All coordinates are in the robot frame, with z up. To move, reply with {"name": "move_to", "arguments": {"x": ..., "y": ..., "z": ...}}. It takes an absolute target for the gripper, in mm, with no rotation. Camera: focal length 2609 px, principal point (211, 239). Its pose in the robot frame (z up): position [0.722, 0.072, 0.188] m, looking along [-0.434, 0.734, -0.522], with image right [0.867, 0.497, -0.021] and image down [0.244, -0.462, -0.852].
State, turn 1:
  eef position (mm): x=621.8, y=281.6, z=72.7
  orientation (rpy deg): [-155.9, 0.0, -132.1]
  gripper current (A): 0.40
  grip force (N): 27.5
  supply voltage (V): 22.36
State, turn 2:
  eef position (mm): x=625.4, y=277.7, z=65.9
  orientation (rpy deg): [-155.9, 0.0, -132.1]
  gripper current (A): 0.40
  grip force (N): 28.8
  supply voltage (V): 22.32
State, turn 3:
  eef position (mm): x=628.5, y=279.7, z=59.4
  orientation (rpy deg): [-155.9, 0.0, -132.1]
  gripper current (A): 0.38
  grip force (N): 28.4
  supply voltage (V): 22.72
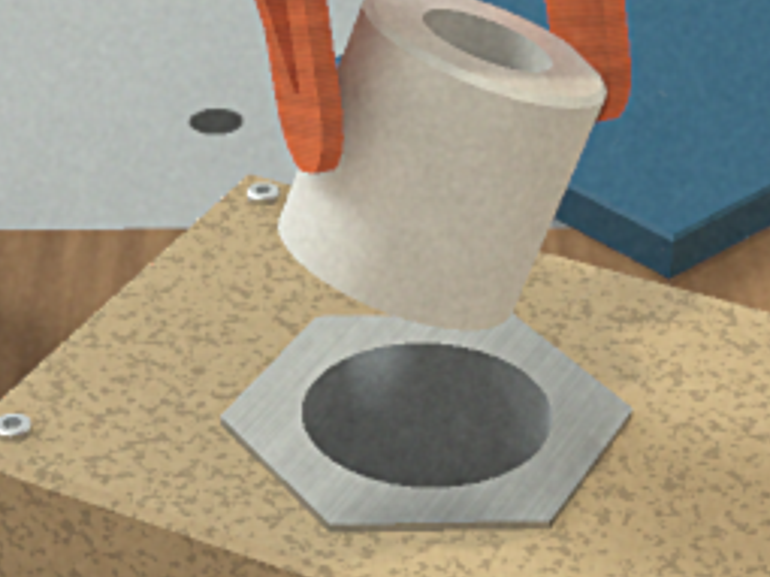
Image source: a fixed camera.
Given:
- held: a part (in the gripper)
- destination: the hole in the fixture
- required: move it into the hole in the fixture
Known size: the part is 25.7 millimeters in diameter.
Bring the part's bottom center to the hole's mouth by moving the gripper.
{"name": "move_to", "arguments": {"x": 630.3, "y": 284.2, "z": 38.6}}

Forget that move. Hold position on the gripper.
{"name": "move_to", "arguments": {"x": 628.5, "y": 279.7, "z": 59.4}}

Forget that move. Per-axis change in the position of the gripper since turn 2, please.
x=3.1, y=2.0, z=-6.5

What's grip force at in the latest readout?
28.4 N
